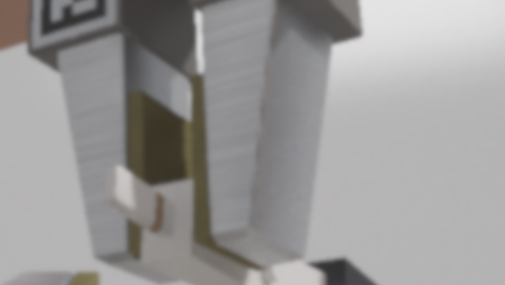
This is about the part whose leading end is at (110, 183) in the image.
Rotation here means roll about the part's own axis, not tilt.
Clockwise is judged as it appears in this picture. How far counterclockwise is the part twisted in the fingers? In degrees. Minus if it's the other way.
-1.7
